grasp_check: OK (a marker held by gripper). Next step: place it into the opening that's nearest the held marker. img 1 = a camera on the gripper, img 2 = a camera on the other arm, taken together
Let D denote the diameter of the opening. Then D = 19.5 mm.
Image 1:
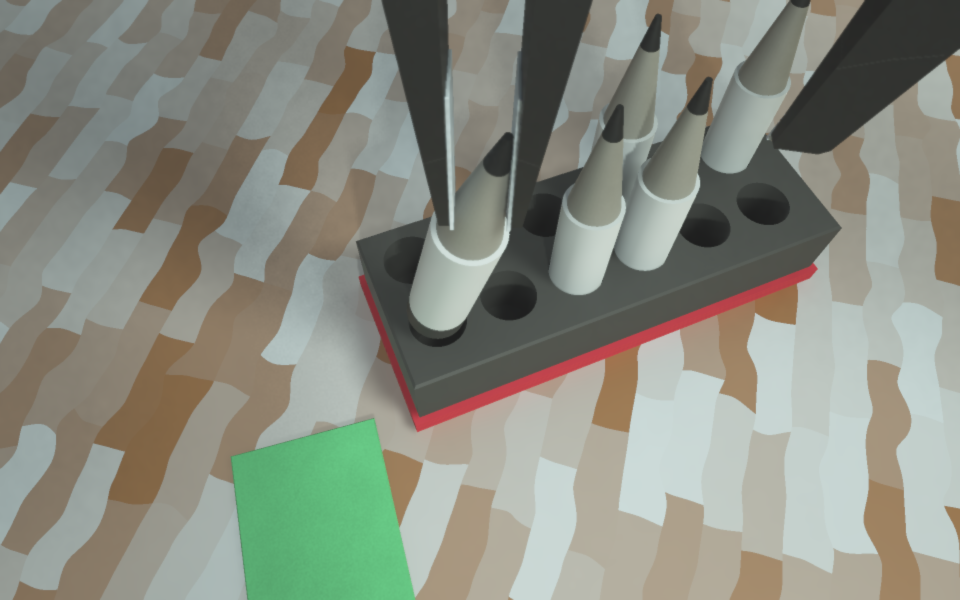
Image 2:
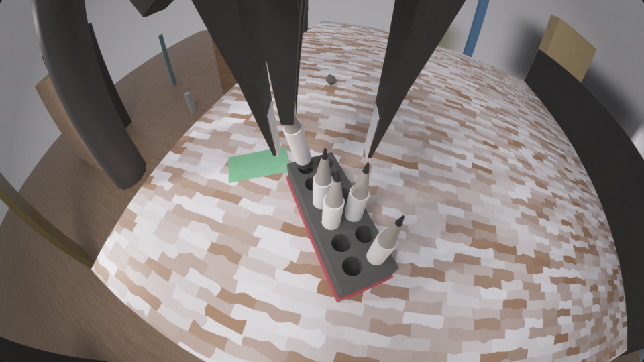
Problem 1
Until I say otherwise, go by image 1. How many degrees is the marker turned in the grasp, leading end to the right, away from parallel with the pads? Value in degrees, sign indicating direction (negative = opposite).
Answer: -10
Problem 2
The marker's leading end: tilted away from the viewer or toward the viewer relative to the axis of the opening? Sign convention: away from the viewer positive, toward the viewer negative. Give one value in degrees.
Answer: +11
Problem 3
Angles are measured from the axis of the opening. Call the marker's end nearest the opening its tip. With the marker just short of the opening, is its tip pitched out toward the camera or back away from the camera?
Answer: Back away from the camera
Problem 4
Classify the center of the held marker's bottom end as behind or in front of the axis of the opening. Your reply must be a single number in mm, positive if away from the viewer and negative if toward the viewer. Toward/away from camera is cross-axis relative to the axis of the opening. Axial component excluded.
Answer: -1
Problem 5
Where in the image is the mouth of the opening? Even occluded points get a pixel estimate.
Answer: [437, 320]
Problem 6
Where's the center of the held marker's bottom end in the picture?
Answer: [435, 311]
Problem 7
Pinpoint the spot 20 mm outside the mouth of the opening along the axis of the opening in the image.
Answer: [435, 290]
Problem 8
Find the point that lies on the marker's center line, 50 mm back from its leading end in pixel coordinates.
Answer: [461, 249]
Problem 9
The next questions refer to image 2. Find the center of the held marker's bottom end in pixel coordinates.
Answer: [305, 163]
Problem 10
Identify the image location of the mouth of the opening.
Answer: [305, 167]
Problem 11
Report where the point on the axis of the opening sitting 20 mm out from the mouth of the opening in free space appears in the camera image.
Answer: [305, 156]
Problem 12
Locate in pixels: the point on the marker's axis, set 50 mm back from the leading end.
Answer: [295, 136]
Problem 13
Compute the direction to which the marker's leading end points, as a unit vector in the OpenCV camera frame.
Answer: [0.13, 0.47, 0.87]
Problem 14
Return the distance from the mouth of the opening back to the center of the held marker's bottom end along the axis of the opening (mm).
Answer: 8 mm
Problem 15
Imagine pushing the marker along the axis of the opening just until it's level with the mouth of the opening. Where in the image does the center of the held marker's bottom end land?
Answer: [305, 167]
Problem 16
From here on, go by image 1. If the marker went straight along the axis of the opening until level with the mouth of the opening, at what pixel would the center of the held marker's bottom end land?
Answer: [436, 323]
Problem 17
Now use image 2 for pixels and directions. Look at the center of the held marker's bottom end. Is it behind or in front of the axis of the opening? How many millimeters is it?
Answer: 0 mm
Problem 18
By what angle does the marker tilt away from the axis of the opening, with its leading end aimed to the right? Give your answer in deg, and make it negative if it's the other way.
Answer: +10
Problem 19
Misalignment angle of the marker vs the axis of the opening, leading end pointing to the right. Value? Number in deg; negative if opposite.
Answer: +10
